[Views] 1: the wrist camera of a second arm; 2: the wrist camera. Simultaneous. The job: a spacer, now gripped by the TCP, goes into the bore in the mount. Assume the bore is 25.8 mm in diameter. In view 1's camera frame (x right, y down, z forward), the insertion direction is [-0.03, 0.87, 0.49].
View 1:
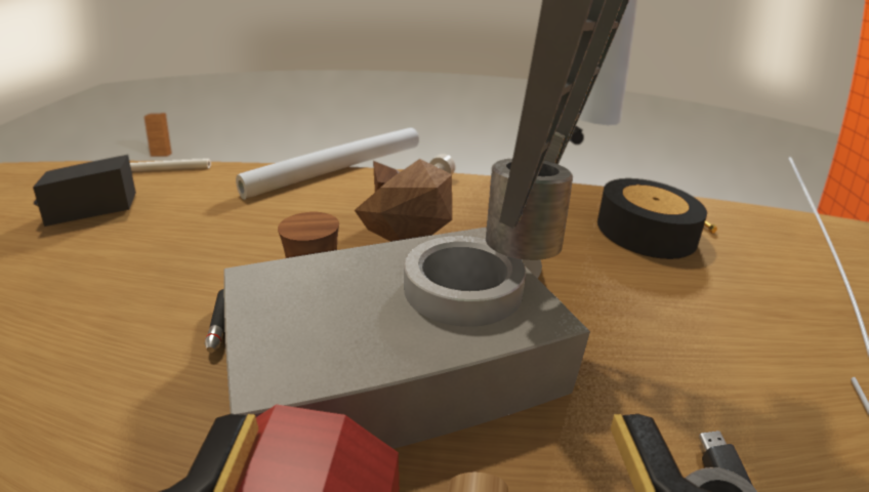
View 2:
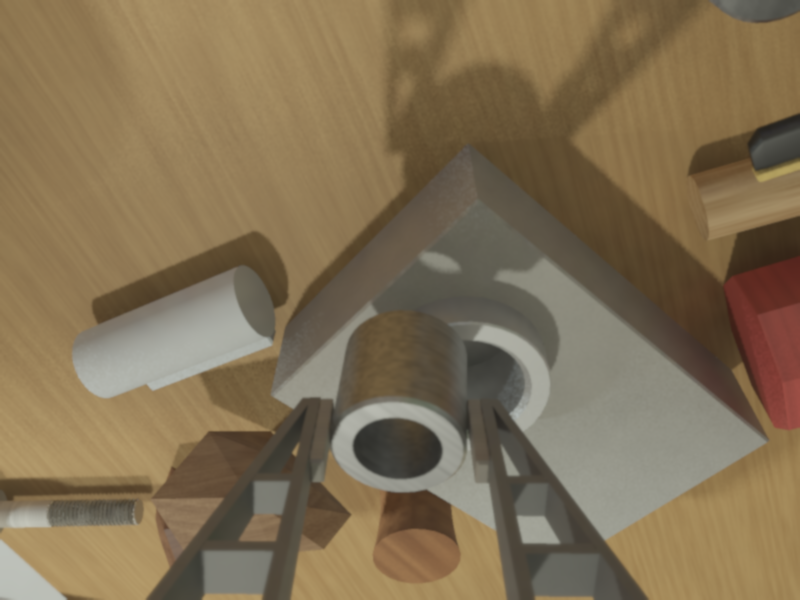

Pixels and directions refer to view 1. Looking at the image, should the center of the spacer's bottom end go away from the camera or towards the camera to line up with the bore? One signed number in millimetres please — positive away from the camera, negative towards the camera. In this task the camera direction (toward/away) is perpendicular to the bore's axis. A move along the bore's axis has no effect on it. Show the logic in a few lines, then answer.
View 1: leading end at [523, 242], bore at [465, 264]
View 2: leading end at [406, 358], bore at [464, 391]
Let g be the gap along the axis, d the offset away from view 1's camera, and s the offset to the right in view 1
s ≈ 16.9 mm
In view 1 it looks 8.1 mm out along the axis: 0.85 g + 0.52 d - 0.04 s = 8.1
In view 2 it looks -10.8 mm across the axis (right is positive): -0.98 d - 0.19 s = -10.8
Solving: g = 5.6 mm, d = 7.7 mm
Answer: -7.7
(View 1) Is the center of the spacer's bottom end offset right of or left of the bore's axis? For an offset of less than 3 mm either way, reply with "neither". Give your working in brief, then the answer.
Leading end at [523, 242], bore at [465, 264]
Gap along the axis ≈ 5.4 mm
Pushed straight in, it lands at [521, 257]
Its miss has a component of 55.2 px right
Scale that way ≈ 3.26 px/mm
Offset = 55.2 / 3.26 = 16.9 mm
Answer: Right
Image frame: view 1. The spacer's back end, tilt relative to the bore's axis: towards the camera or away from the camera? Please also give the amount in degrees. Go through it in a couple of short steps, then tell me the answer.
Leading end at [523, 242]
10 mm back along its center line: [527, 212]
If it were straight, that would be at [527, 212]
The difference has a component of 0.9 px away from the camera
At about 1.4 px/mm, that's 0.9 / 1.4 = 0.6 mm
Its back end leans asin(0.6 / 10) = 3° that way, so its leading end points towards the camera
Answer: 3° away
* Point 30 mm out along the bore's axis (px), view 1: [472, 170]
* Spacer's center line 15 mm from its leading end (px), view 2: [400, 413]
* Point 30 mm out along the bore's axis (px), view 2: [475, 505]
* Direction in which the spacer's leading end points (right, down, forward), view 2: [0.07, -0.60, 0.80]
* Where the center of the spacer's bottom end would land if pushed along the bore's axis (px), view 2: [406, 340]
